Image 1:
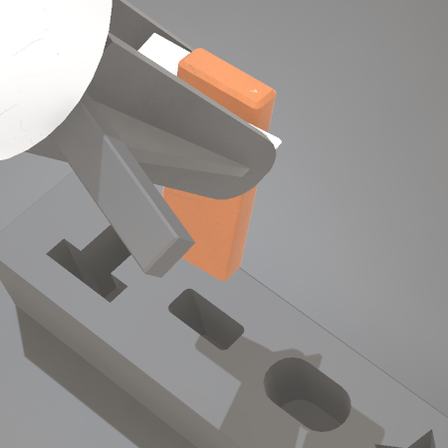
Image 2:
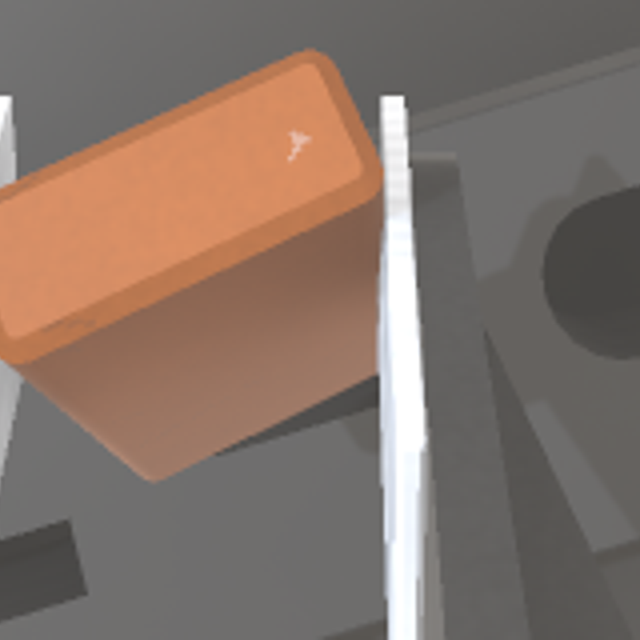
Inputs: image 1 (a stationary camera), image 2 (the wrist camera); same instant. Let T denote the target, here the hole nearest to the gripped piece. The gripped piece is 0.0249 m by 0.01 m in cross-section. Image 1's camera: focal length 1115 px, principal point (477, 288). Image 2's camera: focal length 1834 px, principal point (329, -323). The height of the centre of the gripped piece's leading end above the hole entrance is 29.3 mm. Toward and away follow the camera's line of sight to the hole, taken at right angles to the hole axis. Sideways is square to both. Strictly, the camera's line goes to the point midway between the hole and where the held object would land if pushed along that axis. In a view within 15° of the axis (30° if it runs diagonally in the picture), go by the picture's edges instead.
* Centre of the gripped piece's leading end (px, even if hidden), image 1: (198, 255)
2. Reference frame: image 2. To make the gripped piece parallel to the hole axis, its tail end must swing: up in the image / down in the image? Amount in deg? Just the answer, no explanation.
Down, 17 degrees
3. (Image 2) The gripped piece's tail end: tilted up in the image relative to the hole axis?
Yes
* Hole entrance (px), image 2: (303, 375)
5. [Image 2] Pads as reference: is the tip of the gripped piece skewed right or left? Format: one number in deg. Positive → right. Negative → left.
2
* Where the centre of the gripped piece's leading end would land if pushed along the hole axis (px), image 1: (212, 302)
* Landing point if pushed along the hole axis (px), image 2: (264, 328)
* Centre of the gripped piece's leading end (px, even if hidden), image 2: (249, 375)
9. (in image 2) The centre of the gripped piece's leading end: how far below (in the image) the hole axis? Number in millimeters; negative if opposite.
-4.7
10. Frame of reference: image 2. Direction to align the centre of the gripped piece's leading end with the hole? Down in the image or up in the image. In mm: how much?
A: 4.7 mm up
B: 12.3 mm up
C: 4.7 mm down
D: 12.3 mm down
C
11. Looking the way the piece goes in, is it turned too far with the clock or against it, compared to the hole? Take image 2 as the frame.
Against it
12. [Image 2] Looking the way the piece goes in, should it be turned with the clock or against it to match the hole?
With it
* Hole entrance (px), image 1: (206, 318)
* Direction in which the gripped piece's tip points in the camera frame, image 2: [0.03, 0.48, 0.88]
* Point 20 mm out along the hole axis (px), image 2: (297, 410)
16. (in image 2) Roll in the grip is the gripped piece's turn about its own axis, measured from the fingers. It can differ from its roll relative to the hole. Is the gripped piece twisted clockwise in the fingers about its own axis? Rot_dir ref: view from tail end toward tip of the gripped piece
No
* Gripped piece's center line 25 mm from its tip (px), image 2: (227, 328)
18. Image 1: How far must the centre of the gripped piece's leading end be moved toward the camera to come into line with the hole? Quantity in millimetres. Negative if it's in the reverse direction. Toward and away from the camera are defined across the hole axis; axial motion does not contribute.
5.3
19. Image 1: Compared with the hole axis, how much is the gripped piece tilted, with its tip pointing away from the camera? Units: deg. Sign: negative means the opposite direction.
-6
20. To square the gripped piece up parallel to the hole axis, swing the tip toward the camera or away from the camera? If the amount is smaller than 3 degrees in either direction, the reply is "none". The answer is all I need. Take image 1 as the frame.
Away
